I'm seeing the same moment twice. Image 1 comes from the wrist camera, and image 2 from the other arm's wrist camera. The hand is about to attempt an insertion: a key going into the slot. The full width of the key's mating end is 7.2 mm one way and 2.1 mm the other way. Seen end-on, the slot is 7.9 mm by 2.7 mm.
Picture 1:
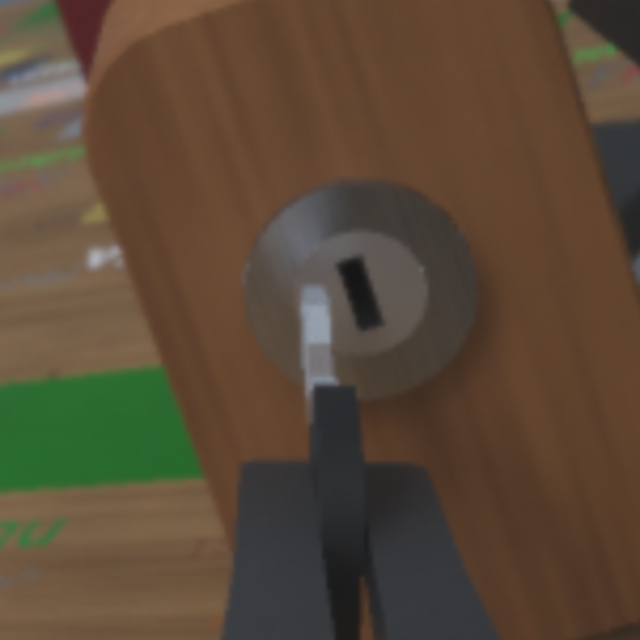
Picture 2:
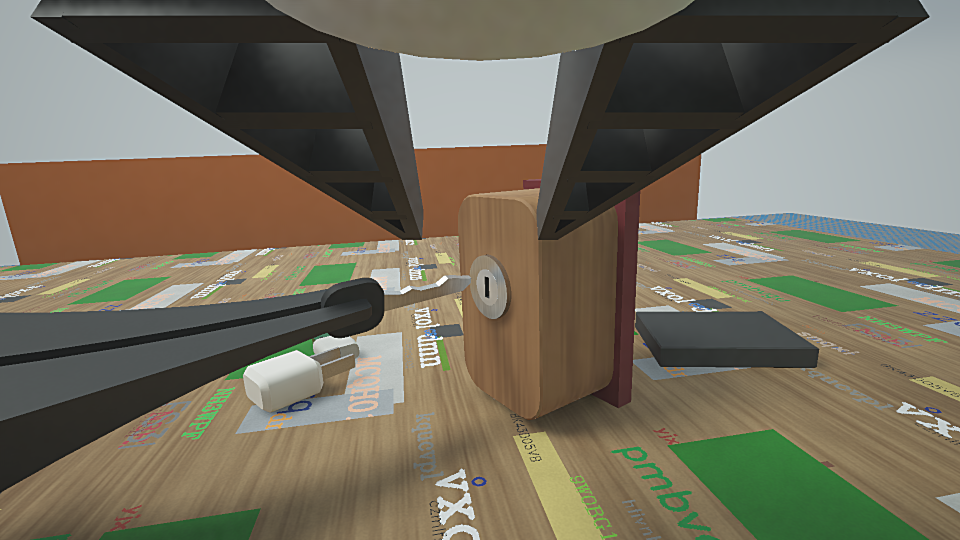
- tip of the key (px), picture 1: [312, 295]
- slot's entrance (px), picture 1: [360, 293]
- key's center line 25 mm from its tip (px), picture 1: [324, 416]
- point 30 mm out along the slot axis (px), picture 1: [387, 422]
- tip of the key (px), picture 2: [469, 279]
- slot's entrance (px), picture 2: [487, 287]
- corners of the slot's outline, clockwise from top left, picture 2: [484, 276], [488, 277], [489, 298], [485, 297]
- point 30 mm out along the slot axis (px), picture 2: [411, 304]
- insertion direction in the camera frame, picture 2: [0.82, -0.17, 0.54]
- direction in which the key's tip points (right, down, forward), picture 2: [0.84, -0.20, 0.51]
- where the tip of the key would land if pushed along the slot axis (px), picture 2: [480, 277]
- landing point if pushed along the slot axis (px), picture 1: [310, 278]
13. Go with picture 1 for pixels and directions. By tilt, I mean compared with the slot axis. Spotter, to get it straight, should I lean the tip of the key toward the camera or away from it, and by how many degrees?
Away from the camera, 3°
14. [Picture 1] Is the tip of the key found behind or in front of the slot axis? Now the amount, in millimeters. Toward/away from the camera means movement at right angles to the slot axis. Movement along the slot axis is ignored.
2.4 mm in front
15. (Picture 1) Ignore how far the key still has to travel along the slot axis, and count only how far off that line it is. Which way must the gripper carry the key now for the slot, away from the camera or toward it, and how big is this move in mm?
Away from the camera, 2.4 mm.
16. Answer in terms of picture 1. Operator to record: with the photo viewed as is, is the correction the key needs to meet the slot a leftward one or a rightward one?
Rightward
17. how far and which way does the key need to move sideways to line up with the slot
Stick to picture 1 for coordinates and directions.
4.6 mm right
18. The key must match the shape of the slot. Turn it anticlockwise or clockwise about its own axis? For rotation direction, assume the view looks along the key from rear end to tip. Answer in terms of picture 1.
anticlockwise
